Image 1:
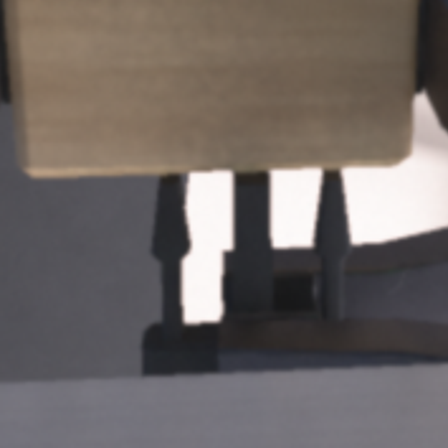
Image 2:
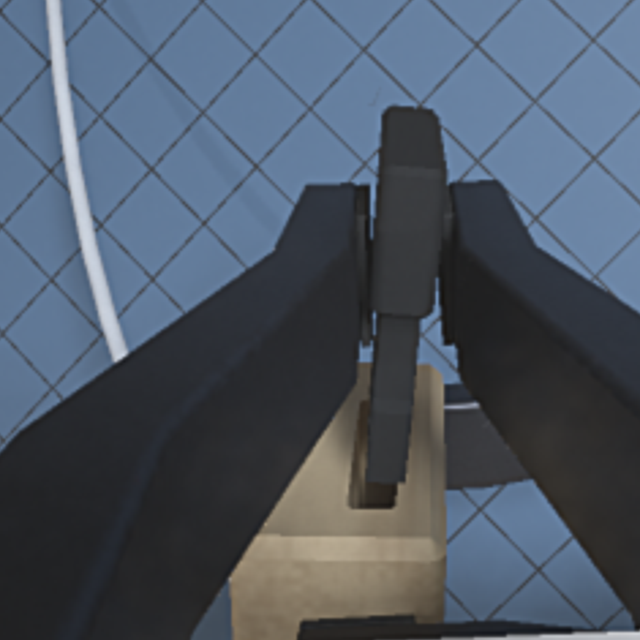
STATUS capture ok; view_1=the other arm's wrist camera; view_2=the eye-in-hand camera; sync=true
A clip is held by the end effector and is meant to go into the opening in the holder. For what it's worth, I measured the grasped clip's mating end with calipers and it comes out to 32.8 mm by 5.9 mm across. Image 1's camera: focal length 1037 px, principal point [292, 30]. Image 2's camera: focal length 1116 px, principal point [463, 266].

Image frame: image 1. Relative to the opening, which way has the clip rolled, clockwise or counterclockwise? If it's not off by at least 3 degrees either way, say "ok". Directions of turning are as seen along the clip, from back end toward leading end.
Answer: ok
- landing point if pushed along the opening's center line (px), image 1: [251, 152]
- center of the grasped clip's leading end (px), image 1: [251, 176]
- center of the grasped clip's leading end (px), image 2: [386, 432]
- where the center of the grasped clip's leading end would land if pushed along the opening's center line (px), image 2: [385, 454]
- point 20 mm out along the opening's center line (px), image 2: [377, 334]
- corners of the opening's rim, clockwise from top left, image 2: [360, 399], [401, 400], [396, 509], [345, 509]
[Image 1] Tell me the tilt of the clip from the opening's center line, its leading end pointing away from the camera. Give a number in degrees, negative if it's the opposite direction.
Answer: 4
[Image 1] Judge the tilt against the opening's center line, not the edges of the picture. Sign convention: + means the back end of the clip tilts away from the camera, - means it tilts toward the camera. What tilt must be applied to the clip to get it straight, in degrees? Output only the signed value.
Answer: +4
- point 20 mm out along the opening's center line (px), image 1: [242, 261]
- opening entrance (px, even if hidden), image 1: [241, 149]
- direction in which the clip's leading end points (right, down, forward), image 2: [-0.10, 0.93, 0.35]
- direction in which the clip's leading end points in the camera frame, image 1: [0.00, -0.98, -0.22]
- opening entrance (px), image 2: [376, 449]
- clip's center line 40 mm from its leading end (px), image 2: [407, 187]
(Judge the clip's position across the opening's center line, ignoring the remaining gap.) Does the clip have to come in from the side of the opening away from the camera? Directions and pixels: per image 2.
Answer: No
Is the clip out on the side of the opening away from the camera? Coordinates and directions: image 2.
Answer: No
